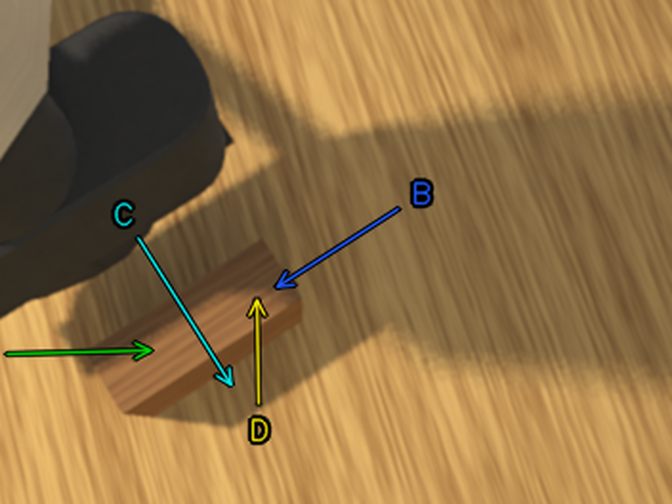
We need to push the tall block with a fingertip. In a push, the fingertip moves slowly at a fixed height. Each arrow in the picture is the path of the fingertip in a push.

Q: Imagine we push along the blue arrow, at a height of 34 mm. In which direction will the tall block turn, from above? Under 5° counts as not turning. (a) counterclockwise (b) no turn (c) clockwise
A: b
